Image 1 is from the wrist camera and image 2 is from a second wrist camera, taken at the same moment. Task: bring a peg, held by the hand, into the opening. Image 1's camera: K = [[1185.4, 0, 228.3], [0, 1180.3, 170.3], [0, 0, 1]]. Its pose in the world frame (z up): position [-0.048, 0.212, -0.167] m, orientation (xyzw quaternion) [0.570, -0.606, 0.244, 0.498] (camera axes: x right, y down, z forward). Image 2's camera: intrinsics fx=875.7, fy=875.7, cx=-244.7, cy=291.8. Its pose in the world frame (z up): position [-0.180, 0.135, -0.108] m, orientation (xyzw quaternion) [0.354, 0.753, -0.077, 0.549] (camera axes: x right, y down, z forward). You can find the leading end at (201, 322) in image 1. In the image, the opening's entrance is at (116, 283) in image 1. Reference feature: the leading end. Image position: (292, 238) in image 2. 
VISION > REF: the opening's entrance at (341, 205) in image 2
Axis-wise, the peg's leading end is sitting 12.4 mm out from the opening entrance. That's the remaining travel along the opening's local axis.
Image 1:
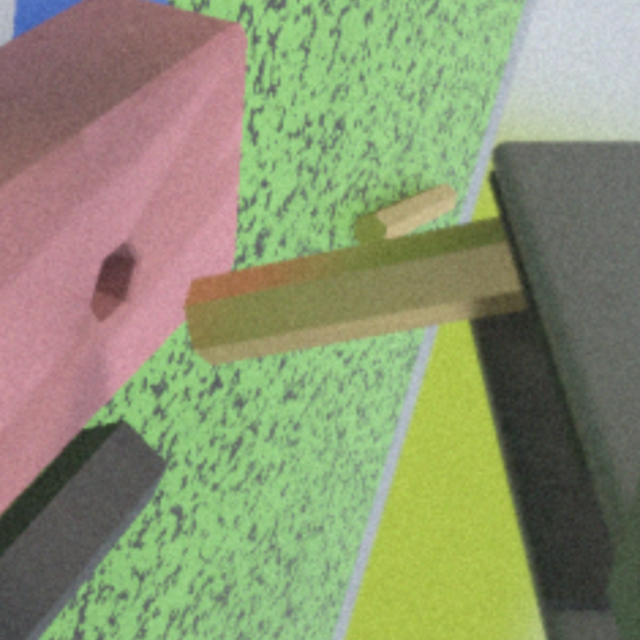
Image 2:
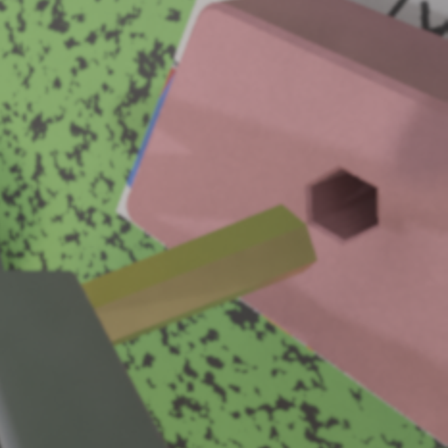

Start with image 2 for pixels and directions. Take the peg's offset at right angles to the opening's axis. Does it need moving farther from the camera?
Yes.
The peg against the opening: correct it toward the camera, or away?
away
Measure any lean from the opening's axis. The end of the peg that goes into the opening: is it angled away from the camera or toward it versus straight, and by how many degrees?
Toward the camera, 29°
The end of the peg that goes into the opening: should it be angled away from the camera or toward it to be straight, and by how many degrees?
Away from the camera, 29°
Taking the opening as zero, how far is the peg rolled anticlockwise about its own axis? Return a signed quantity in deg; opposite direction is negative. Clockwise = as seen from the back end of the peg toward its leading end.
6
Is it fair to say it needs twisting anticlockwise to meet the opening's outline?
No
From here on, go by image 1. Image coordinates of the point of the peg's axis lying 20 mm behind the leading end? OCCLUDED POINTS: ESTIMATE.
(375, 288)
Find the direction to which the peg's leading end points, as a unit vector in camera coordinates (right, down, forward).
[-0.92, 0.22, 0.33]
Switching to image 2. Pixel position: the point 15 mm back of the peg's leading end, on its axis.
(181, 282)
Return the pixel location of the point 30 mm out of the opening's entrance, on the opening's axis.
(189, 262)
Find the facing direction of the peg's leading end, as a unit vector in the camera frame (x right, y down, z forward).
[0.92, -0.38, -0.10]
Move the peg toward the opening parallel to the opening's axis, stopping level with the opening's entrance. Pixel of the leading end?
(351, 215)
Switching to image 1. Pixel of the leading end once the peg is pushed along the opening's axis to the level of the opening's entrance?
(107, 287)
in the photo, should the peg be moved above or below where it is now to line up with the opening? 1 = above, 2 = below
1
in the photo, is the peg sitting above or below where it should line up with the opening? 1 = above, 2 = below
2
